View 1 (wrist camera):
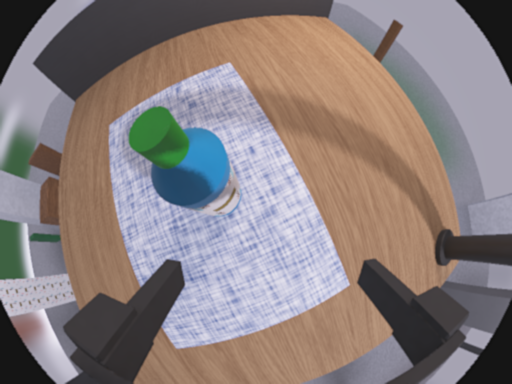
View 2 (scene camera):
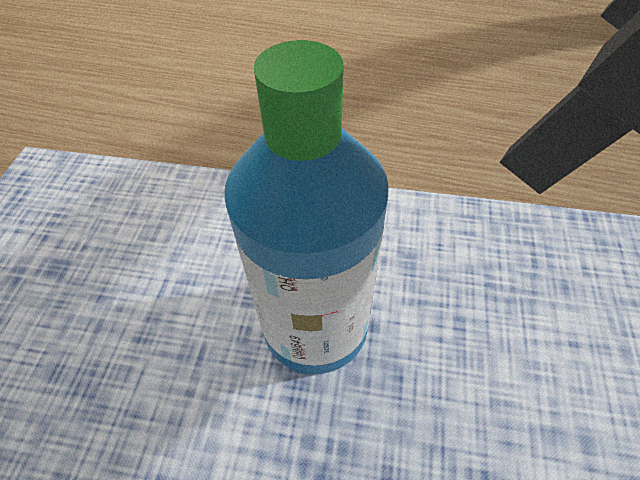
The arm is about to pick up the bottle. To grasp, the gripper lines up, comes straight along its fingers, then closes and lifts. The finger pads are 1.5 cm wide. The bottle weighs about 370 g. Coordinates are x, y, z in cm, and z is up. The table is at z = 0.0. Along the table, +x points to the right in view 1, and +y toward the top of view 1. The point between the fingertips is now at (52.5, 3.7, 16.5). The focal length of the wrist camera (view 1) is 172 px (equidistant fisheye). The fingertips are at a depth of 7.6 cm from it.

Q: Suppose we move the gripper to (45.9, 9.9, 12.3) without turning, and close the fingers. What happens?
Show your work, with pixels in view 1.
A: Open fingertips: (141, 180) and (244, 180)
Their height above the table: 12.3 cm
Way in: clear.
The fingers overlap it by 2.9 cm from their tips.
Width at the pads: 6.5 cm
Once gripped, the pads press on it about 10° from head-on.
Weight: about 370 g
Center of mass: (204, 181)
The pads can hold that.
Answer: It's held firmly, and lifts cleanly.
